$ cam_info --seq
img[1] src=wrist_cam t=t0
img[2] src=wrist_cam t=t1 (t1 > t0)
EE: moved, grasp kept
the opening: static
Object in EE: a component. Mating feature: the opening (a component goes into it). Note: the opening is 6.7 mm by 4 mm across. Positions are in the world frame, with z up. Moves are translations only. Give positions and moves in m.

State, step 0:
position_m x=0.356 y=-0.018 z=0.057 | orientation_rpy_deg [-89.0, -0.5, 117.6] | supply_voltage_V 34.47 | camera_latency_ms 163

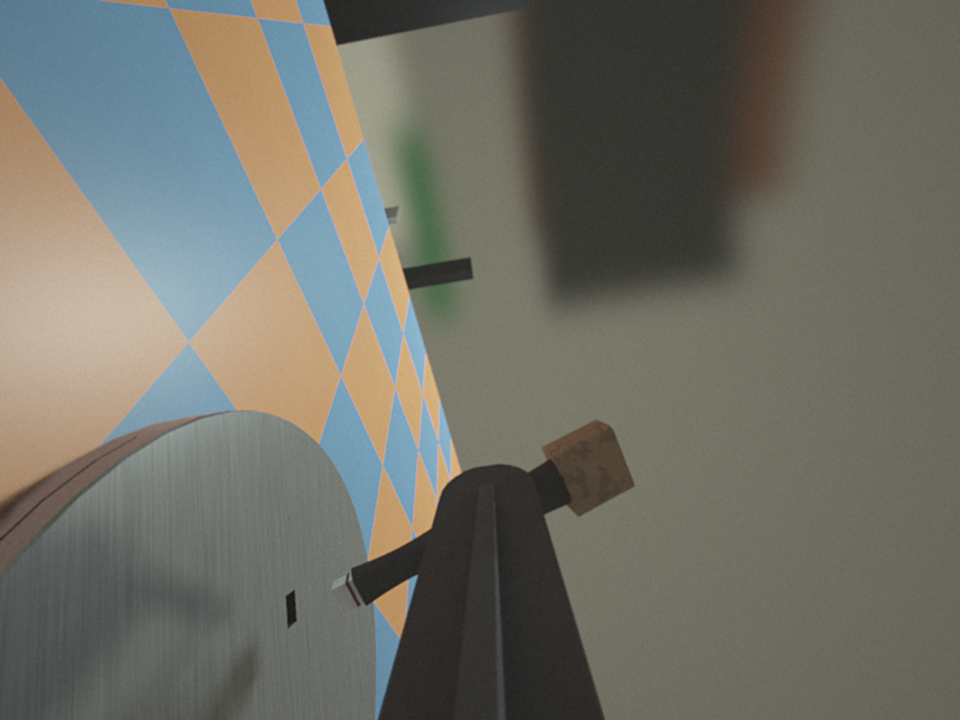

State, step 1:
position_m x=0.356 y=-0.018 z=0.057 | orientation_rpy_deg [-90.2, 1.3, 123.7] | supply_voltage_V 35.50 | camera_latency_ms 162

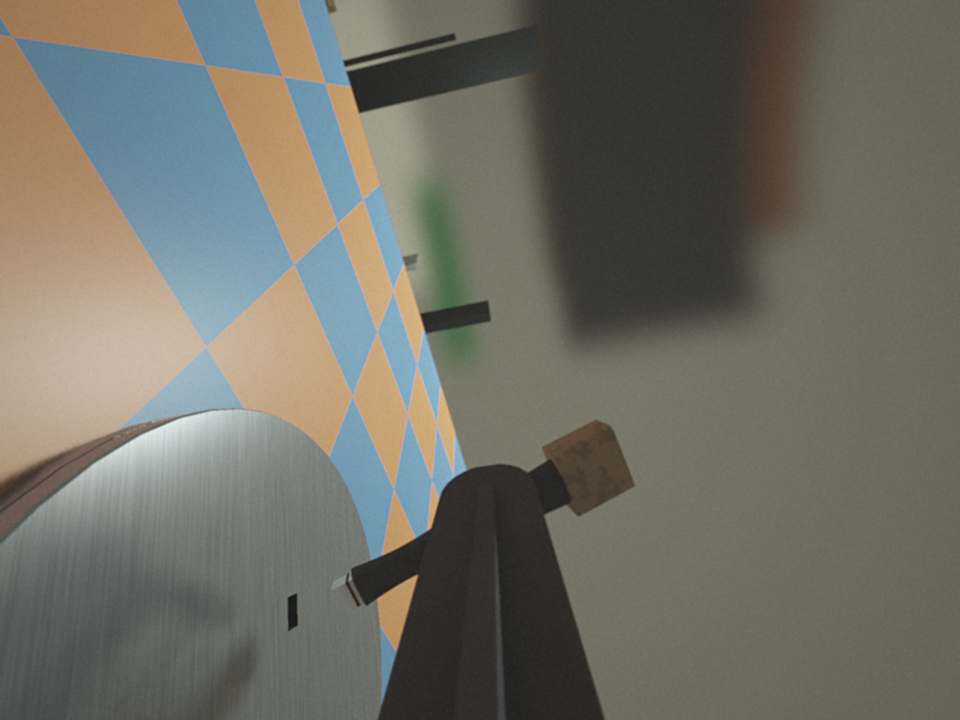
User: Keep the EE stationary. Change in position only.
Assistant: x=0.000 y=0.000 z=0.000
